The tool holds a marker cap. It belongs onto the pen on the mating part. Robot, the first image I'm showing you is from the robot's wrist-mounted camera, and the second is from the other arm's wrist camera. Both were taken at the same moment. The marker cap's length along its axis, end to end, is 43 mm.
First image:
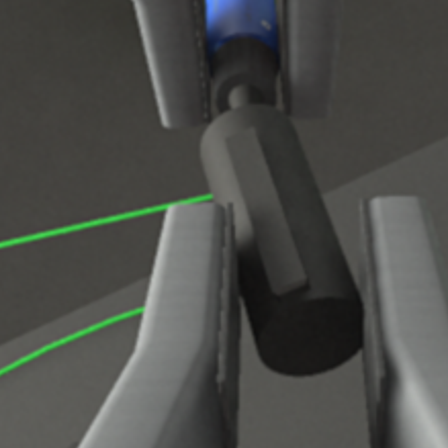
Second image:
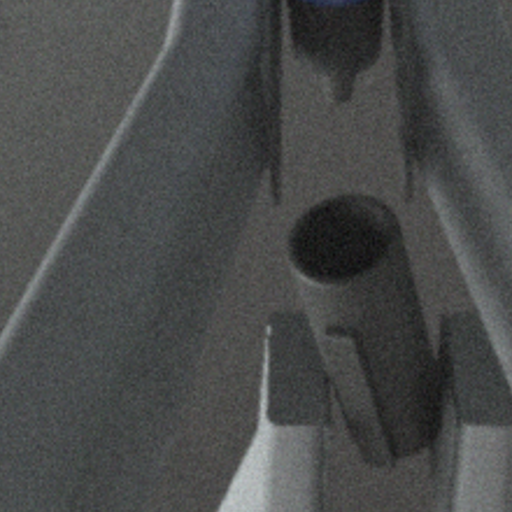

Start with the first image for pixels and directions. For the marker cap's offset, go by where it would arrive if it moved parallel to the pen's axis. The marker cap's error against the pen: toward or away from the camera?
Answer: Toward
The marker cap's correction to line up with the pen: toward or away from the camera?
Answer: Away
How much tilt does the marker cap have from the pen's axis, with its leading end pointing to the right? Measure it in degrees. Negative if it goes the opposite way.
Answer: -9.9
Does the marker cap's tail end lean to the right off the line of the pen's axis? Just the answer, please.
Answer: Yes
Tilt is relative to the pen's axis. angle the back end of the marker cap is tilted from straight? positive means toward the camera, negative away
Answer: -3.8°
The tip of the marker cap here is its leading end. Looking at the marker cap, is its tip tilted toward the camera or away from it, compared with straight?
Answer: toward
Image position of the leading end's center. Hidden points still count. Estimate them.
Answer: (248, 143)
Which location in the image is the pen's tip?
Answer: (247, 122)
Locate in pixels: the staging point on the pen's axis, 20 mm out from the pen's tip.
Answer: (251, 191)
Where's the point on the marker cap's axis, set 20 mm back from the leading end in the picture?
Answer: (276, 226)
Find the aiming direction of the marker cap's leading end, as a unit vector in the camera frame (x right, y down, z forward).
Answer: [-0.21, -0.72, 0.67]
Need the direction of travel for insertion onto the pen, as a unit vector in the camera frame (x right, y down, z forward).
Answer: [-0.04, -0.69, 0.72]
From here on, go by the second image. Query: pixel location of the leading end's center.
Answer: (342, 238)
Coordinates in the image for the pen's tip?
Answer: (338, 93)
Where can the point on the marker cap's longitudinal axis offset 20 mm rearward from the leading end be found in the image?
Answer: (369, 325)
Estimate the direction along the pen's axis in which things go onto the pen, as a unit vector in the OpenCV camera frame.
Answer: [-0.04, -0.82, -0.58]
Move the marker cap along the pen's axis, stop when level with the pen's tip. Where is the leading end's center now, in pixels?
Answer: (339, 136)
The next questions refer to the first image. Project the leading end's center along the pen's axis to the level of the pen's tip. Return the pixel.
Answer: (244, 82)
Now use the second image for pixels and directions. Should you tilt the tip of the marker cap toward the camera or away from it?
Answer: away
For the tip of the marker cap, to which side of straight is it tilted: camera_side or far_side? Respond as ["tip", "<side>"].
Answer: ["tip", "camera_side"]
